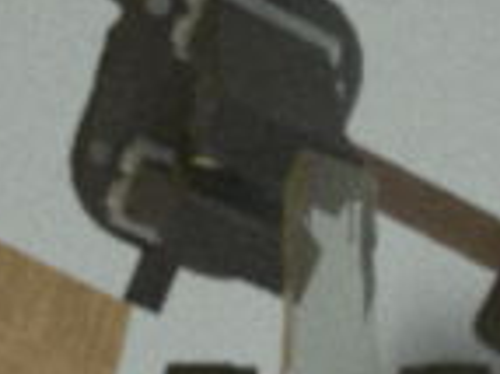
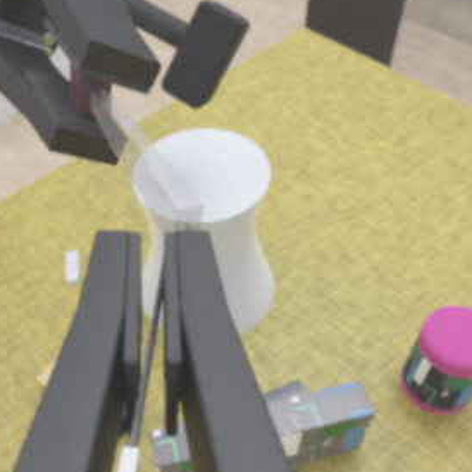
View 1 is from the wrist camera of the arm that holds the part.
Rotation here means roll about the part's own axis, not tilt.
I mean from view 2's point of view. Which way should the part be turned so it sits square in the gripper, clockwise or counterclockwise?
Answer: Clockwise
